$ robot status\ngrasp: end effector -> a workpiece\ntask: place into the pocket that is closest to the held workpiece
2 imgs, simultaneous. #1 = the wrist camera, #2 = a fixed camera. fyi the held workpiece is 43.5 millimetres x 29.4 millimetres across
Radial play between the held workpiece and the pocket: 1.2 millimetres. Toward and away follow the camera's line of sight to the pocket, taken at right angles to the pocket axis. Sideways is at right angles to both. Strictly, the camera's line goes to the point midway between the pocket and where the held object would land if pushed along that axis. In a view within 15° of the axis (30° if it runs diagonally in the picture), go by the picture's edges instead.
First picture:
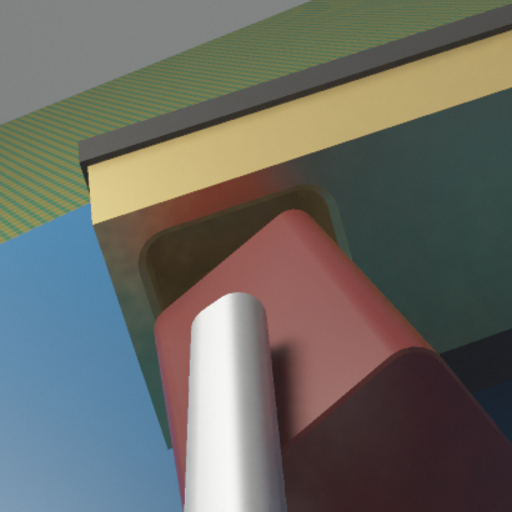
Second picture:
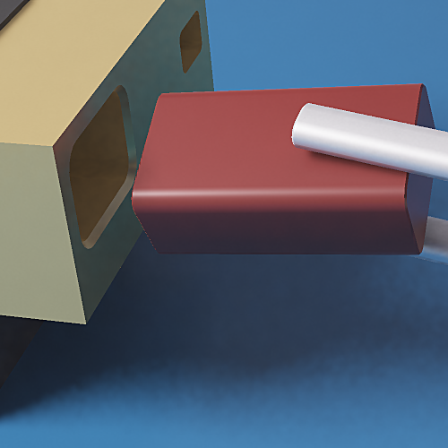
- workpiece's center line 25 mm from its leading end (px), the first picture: (284, 355)
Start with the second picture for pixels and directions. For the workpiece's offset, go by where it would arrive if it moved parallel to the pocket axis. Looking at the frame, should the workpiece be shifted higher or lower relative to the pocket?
Higher
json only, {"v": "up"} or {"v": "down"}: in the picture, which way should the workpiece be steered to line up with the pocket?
{"v": "up"}
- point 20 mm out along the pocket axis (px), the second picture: (167, 170)
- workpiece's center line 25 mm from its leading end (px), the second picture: (238, 172)
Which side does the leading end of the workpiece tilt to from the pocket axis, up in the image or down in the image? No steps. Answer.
down
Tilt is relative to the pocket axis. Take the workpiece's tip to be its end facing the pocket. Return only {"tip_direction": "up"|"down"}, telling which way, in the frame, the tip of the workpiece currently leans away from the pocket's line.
{"tip_direction": "down"}
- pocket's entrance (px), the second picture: (105, 165)
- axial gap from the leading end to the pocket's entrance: 18 mm
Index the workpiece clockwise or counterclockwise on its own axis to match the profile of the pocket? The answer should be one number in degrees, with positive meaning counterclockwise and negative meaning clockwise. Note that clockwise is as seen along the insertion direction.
-22
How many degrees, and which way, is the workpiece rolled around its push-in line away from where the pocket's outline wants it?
22° counterclockwise.
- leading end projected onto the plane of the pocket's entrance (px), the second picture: (104, 169)
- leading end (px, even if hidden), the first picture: (261, 311)
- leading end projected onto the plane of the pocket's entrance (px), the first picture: (246, 278)
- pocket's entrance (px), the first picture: (250, 274)
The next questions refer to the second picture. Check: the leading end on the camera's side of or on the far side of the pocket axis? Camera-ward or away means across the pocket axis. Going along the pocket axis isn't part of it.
camera's side
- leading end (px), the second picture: (160, 173)
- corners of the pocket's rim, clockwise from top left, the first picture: (139, 245), (323, 184), (355, 302), (177, 363)
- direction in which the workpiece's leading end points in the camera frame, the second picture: [-0.95, -0.02, 0.31]
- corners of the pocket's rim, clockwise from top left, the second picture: (123, 84), (136, 172), (86, 250), (69, 157)
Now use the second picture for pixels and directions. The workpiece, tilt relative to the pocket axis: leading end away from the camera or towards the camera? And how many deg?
3° away
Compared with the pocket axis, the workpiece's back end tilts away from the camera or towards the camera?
towards
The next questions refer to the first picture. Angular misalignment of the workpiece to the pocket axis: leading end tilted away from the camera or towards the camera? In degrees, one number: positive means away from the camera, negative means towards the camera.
+6
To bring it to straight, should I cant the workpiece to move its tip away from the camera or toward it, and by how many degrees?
Tip toward the camera, 6°
